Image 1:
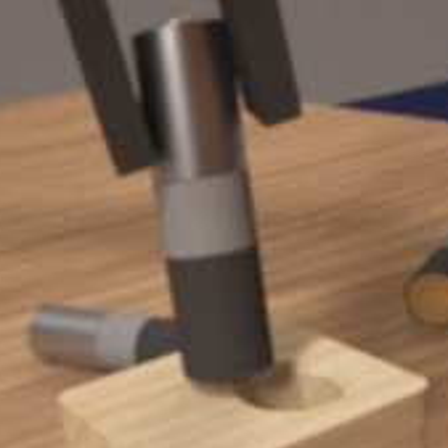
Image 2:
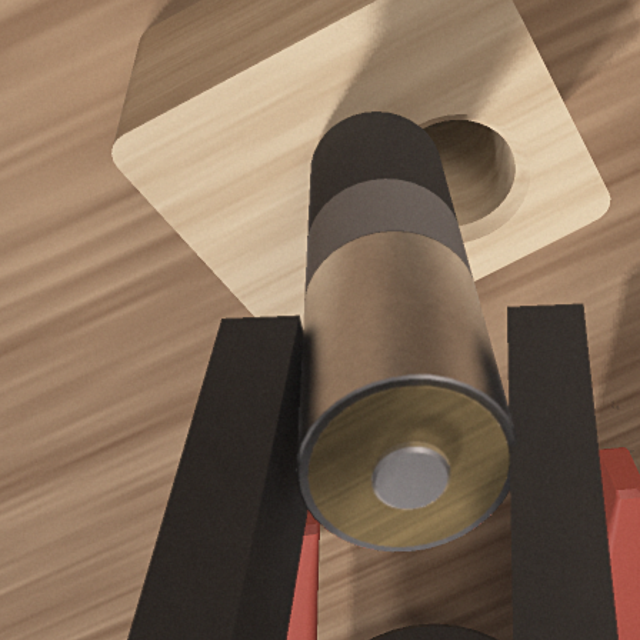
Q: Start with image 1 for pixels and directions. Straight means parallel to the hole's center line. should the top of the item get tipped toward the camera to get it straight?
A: yes

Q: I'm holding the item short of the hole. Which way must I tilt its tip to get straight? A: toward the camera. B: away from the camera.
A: B

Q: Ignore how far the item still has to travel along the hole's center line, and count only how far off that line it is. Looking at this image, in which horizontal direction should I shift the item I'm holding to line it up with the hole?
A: To the right.

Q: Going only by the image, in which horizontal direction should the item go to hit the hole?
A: Rightward

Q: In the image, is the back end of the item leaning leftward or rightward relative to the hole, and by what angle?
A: Leftward, 3°

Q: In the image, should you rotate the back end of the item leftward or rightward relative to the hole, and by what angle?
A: Rightward, 3°

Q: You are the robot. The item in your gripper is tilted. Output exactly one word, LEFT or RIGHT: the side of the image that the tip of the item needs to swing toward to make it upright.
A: LEFT

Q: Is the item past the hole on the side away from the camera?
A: Yes

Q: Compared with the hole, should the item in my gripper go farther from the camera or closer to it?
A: It should go closer to the camera.
